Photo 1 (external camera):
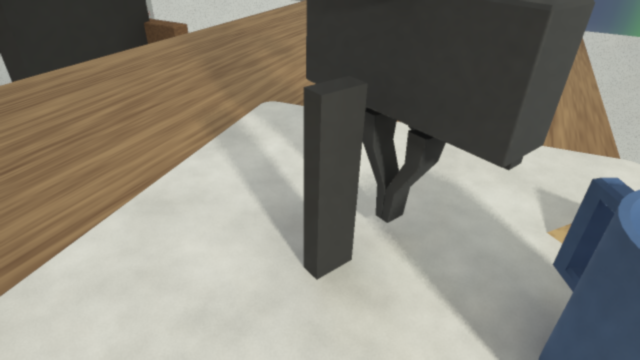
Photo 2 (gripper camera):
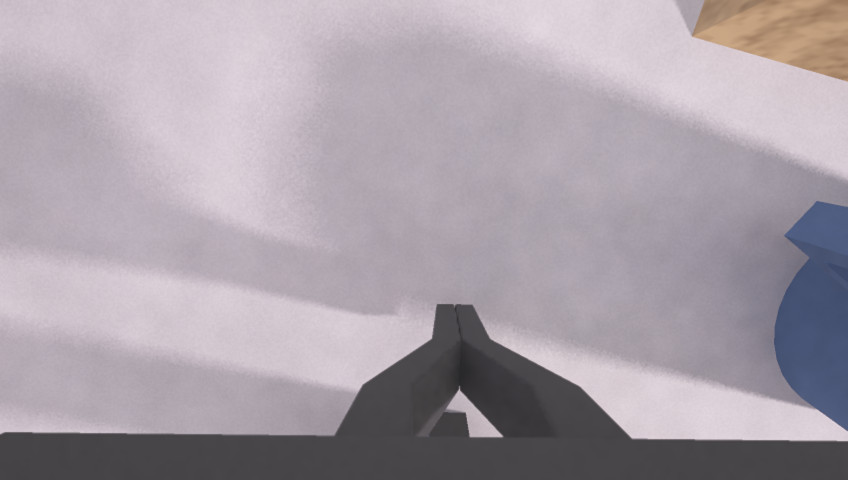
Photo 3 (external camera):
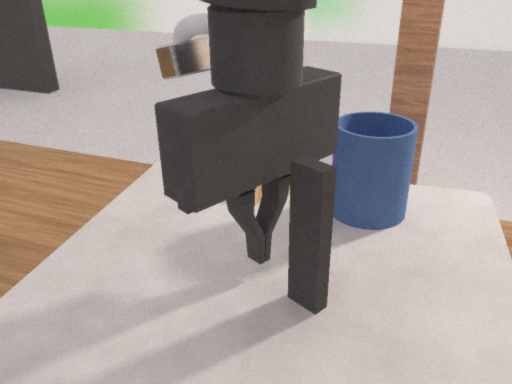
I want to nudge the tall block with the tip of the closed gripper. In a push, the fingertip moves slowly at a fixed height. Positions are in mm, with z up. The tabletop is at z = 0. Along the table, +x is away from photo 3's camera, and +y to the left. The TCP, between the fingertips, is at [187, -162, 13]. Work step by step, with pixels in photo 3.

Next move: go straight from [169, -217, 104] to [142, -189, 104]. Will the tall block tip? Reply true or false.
Center of mass: [309, 238]
Path: [339, 160] to [300, 178]
The push is 104 mm up, and the edge of the base is 6 mm past the center of mass.
Tipping takes table friction over about 0.1, and most tables have more.
Answer: true
